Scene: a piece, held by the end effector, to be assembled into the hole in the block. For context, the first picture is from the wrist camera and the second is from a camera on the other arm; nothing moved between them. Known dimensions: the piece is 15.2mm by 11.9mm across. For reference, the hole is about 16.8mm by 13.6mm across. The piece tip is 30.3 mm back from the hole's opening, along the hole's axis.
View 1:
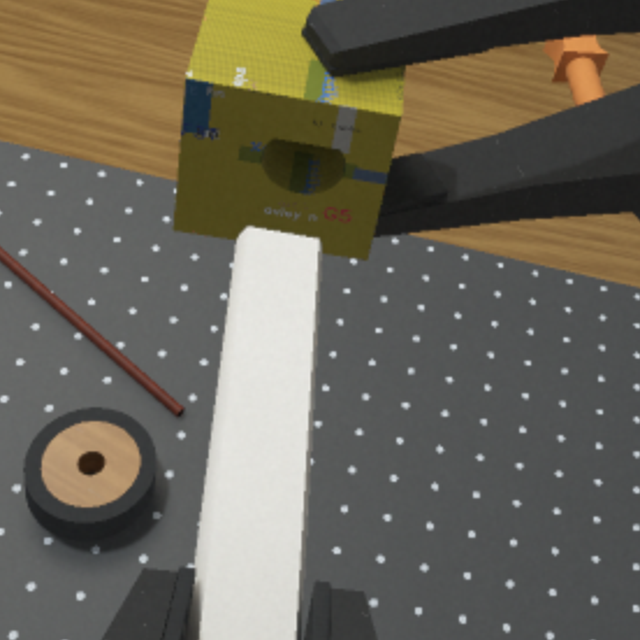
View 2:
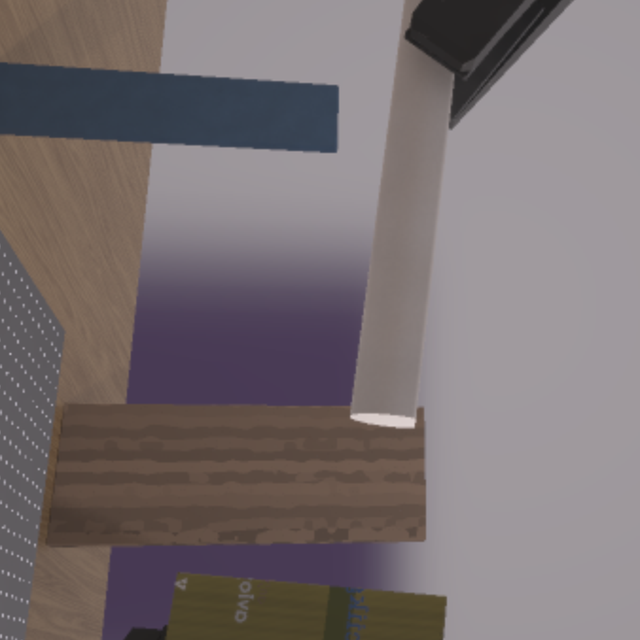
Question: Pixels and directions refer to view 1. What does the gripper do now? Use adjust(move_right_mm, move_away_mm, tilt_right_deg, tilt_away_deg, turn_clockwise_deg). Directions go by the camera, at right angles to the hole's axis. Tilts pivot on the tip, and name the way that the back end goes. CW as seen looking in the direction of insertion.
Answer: adjust(1.8, 5.9, -3, 0, -5)
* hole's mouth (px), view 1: [303, 163]
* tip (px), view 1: [279, 249]
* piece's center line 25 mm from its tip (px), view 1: [268, 360]
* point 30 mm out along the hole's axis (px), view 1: [285, 272]
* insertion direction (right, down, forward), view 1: [-0.02, -0.66, 0.75]
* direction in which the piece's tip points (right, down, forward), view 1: [-0.07, -0.67, 0.74]
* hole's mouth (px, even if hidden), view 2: [338, 589]
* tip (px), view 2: [391, 421]
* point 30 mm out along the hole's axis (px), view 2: [359, 417]
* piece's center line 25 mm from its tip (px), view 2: [406, 290]
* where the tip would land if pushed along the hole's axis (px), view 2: [372, 592]
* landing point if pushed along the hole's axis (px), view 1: [298, 139]
